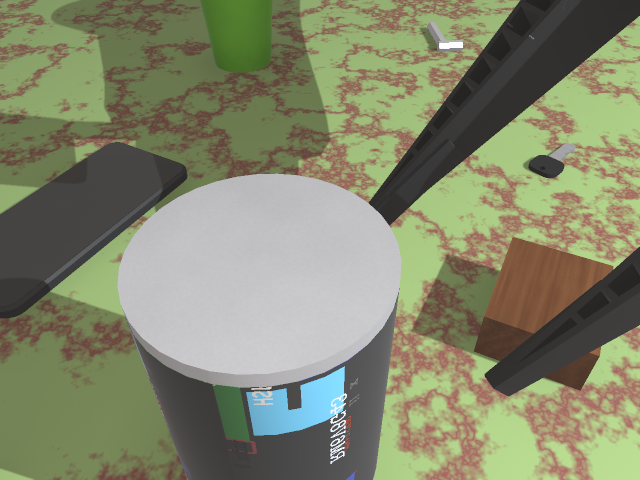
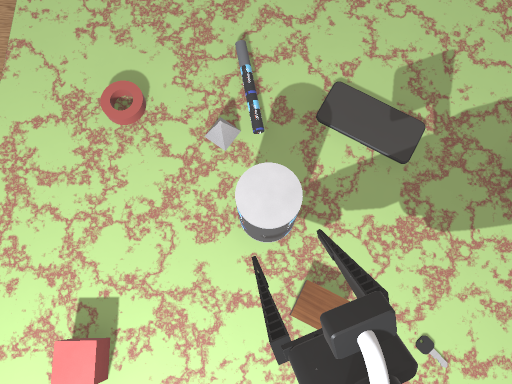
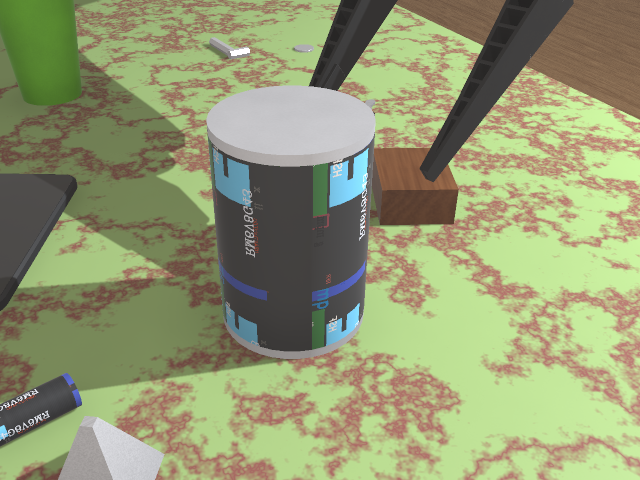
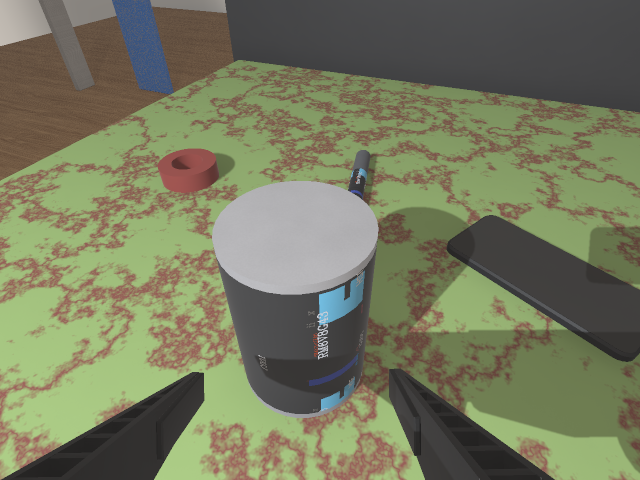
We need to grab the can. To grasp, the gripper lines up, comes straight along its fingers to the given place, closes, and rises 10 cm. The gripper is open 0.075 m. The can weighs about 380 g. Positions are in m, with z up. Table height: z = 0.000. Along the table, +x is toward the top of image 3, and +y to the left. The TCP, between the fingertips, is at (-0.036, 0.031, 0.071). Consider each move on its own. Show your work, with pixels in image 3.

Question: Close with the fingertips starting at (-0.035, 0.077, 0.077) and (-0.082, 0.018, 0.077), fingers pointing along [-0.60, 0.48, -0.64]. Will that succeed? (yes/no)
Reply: Open fingertips: (273, 139) and (394, 185)
Their height above the table: 0.077 m
Way in: clear.
The fingers overlap it by 0.017 m from their tips.
They meet a corner or a slope.
That's too steep for friction to hold.
Answer: no

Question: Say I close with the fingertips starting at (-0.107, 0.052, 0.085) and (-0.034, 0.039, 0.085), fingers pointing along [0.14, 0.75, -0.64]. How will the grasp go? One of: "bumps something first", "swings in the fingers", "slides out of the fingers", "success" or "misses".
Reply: Open fingertips: (320, 199) and (346, 126)
Their height above the table: 0.085 m
Way in: a finger hits the can at (342, 169).
Answer: bumps something first
